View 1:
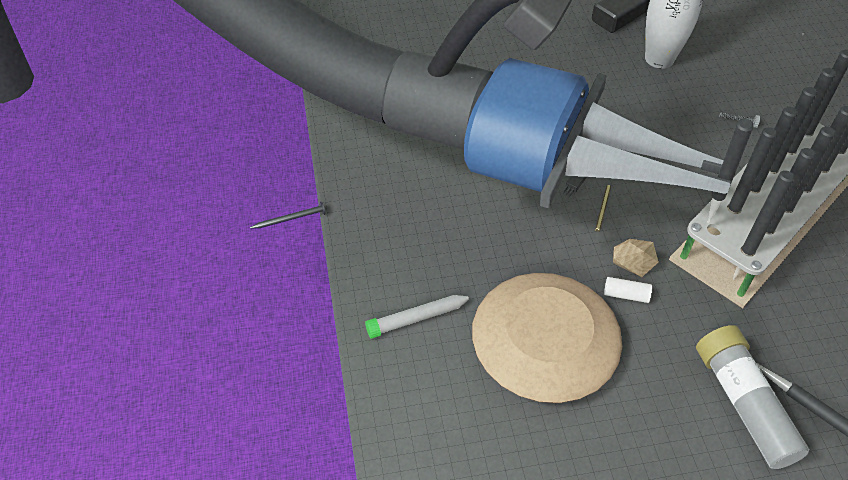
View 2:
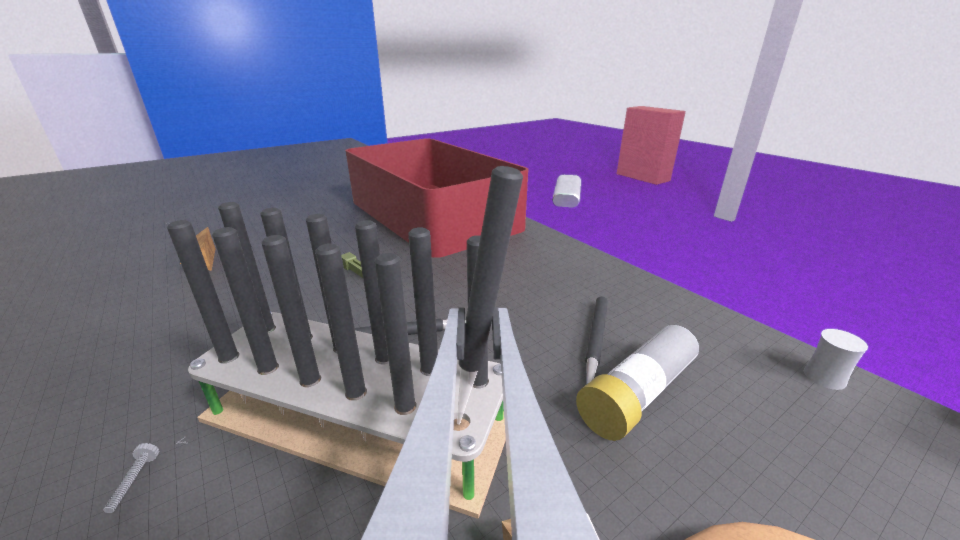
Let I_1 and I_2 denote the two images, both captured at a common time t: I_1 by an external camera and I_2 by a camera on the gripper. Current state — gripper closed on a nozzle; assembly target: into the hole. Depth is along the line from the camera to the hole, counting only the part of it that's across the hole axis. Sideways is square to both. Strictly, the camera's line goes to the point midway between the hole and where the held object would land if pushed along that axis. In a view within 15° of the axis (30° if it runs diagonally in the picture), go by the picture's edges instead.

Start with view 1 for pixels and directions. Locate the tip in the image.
x=708, y=222
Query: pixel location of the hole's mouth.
x=714, y=229
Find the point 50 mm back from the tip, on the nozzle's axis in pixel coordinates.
x=724, y=179
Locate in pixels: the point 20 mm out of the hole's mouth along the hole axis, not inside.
x=723, y=209
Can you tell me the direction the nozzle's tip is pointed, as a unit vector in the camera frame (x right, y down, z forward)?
[0.10, 0.50, 0.86]
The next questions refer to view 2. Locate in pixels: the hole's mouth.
x=458, y=421
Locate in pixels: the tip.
x=458, y=423
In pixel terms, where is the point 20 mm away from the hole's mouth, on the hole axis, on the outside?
x=457, y=385
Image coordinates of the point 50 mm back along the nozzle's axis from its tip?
x=477, y=324
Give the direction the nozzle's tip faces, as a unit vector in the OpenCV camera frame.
[-0.16, 0.85, 0.50]
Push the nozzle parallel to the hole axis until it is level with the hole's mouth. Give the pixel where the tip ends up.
x=458, y=431
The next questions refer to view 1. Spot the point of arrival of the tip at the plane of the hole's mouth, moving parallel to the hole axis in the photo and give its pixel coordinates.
x=706, y=227
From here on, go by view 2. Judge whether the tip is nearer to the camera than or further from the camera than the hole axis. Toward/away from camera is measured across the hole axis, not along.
nearer
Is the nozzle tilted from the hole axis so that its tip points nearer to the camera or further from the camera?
further
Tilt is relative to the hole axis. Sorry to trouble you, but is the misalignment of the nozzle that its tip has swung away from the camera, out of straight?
Yes
